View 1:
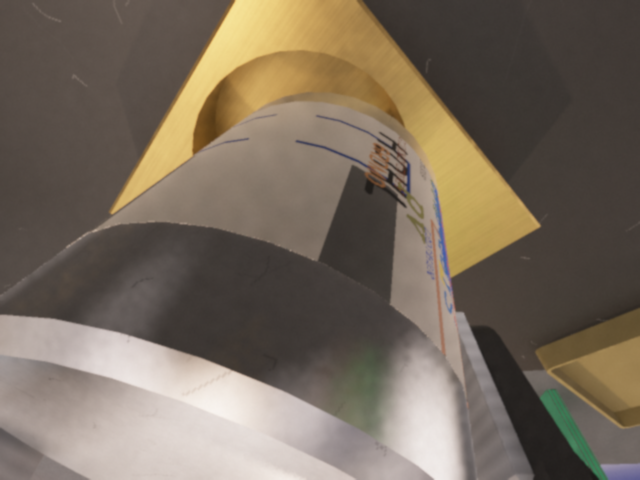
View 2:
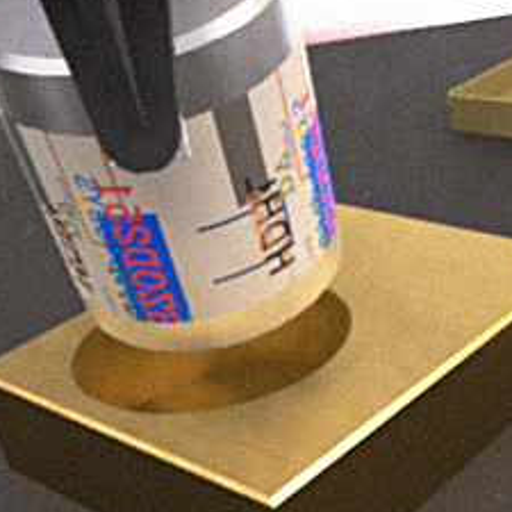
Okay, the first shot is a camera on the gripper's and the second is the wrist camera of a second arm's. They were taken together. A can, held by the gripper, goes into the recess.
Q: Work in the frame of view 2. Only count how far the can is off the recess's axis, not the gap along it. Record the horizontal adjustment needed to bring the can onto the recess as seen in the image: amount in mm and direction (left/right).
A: 4 mm left

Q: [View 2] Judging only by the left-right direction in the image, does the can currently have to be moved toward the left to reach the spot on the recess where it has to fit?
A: Yes

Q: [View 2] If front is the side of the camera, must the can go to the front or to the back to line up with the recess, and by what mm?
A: To the front, 7 mm.

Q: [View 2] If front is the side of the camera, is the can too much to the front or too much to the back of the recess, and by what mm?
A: Too much to the back, 7 mm.

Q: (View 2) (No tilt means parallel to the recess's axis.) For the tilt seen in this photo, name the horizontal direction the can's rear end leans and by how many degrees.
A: Left, 4°

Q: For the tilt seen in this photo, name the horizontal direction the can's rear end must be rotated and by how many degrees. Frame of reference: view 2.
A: Right, 4°

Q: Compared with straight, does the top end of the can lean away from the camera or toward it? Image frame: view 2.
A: toward

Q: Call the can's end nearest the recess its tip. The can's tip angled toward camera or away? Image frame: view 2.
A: away
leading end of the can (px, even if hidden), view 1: (323, 206)
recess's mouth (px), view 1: (301, 172)
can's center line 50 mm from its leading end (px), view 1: (262, 350)
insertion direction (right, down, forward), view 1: [0.01, -0.64, 0.76]
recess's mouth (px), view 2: (212, 336)
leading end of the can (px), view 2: (214, 267)
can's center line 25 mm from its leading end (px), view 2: (187, 181)
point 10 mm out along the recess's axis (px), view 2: (204, 301)
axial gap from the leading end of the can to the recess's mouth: 15 mm
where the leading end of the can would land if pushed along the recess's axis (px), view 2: (226, 322)
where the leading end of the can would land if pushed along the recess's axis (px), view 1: (322, 181)

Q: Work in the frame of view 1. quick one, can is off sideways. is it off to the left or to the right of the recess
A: to the right

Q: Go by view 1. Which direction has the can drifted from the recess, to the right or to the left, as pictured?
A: It has drifted to the right.
